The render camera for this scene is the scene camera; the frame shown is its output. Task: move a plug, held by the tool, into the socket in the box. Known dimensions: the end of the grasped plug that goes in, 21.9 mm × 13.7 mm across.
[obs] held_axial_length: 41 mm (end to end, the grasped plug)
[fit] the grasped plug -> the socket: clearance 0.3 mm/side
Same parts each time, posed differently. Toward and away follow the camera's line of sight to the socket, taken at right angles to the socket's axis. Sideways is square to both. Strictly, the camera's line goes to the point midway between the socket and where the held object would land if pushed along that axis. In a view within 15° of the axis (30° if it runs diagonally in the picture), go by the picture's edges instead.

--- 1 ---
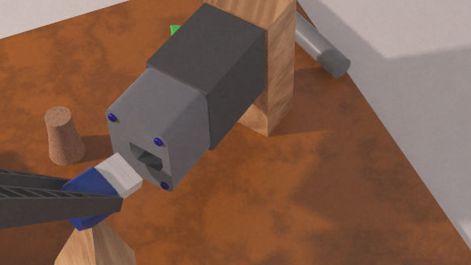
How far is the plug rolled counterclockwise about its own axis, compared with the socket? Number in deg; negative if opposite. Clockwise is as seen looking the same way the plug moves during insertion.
-12

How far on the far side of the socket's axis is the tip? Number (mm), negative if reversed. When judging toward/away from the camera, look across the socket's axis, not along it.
3

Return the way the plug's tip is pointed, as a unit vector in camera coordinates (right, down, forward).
[0.69, -0.47, 0.54]

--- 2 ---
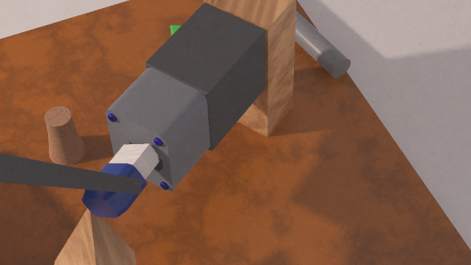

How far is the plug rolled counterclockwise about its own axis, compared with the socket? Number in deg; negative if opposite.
33

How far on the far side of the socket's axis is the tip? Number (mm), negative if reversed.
-6

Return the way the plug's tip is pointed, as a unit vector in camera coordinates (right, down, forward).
[0.48, -0.66, 0.58]

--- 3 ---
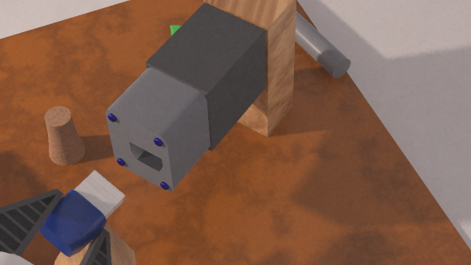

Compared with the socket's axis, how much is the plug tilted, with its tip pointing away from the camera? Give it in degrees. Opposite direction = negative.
0

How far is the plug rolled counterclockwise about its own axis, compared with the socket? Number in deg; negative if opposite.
-18

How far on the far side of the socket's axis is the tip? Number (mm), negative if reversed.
3

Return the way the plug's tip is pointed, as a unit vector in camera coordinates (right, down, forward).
[0.57, -0.60, 0.56]

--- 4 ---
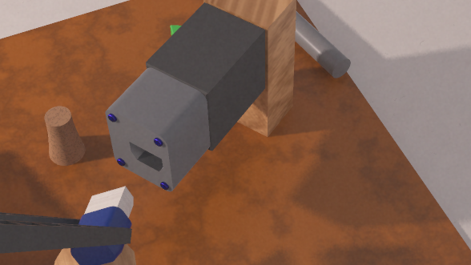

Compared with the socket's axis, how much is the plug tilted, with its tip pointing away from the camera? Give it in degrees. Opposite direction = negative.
23

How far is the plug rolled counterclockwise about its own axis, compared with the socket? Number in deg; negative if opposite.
31

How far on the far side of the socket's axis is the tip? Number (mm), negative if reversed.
4

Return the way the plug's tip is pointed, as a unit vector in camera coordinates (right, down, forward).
[0.14, -0.59, 0.80]
